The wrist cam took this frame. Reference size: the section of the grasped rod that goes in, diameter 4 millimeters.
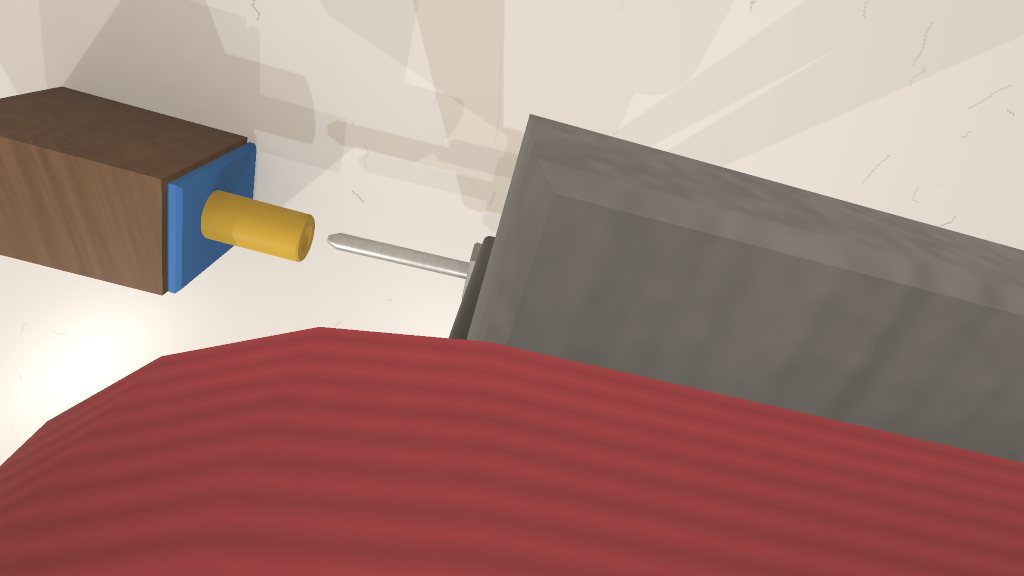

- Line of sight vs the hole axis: 75°
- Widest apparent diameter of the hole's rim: 25 px
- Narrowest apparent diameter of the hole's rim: 7 px
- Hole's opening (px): (306, 238)
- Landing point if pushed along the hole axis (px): (311, 234)
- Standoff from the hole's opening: 4 mm
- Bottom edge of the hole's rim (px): (303, 251)
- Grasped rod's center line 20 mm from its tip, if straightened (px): (412, 260)
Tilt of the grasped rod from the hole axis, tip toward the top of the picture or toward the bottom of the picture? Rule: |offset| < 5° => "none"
none
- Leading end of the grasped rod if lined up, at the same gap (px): (324, 243)
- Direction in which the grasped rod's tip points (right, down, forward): [-0.97, -0.22, -0.06]
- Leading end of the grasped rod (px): (328, 238)
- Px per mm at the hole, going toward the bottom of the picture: 4.4
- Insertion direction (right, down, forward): [-0.96, -0.25, -0.07]
